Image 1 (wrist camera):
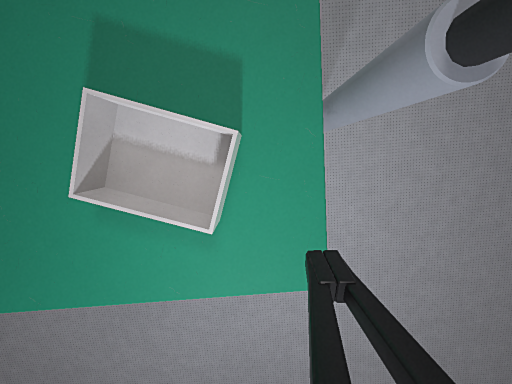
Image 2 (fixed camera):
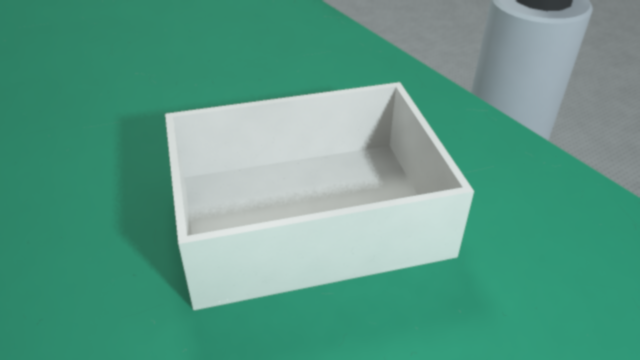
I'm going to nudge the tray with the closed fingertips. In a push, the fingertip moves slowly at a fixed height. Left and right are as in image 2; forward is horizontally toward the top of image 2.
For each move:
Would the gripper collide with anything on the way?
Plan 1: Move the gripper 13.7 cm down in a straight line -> No
